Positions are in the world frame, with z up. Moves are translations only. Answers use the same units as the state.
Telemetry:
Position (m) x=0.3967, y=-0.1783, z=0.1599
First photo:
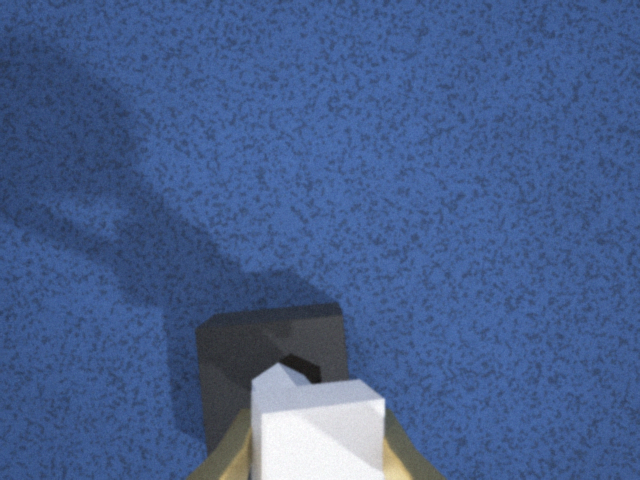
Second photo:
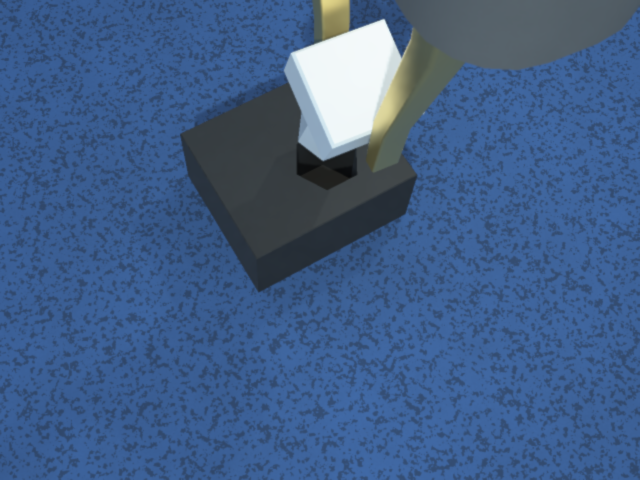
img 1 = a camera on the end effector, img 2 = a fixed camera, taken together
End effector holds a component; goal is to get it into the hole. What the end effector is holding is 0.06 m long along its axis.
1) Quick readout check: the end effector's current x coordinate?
0.3967 m
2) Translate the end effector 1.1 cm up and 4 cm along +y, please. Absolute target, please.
x=0.3967, y=-0.1383, z=0.1709
